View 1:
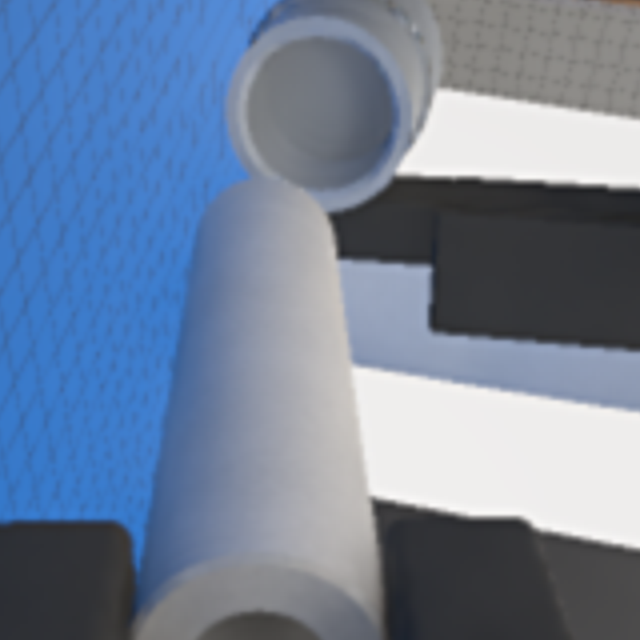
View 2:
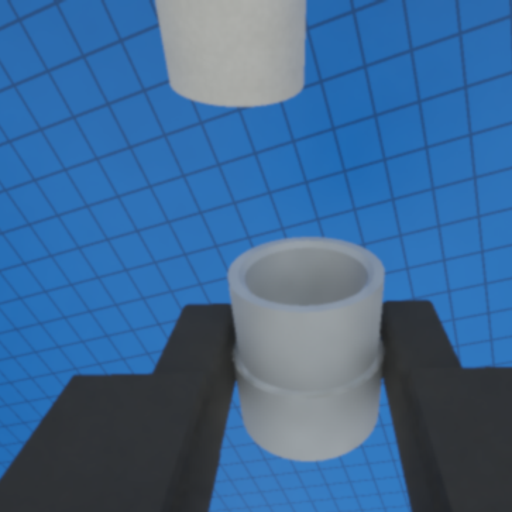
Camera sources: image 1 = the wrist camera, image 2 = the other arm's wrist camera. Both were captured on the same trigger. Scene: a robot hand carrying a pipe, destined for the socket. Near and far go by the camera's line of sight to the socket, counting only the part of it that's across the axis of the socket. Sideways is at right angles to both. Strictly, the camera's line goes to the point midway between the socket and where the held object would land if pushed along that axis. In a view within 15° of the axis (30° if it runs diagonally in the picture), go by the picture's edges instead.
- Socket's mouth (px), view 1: (318, 118)
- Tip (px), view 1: (264, 249)
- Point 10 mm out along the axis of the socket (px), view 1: (307, 136)
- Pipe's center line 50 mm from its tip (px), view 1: (262, 388)
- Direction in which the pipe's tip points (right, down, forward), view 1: [-0.01, -0.55, 0.84]
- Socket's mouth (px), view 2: (306, 269)
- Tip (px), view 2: (237, 80)
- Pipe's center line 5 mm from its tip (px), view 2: (235, 43)
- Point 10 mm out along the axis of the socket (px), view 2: (304, 220)
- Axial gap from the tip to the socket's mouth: 32 mm
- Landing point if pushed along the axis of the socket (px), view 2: (257, 264)
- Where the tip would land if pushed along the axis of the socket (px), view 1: (302, 179)

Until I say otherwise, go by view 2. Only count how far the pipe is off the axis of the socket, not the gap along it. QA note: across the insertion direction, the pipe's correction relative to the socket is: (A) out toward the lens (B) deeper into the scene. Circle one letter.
A

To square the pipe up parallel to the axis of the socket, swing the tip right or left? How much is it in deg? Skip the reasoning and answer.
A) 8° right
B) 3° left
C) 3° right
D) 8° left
C

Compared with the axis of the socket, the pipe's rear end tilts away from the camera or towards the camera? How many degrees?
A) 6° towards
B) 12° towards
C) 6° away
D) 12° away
B

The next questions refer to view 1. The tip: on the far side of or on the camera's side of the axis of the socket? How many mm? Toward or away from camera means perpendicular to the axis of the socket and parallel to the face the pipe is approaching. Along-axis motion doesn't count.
Far side, 10 mm

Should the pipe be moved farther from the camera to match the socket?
No

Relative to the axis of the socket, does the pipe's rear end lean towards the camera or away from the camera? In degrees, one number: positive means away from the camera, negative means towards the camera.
-9

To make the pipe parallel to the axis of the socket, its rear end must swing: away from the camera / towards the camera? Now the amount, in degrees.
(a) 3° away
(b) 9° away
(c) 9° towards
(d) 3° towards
b
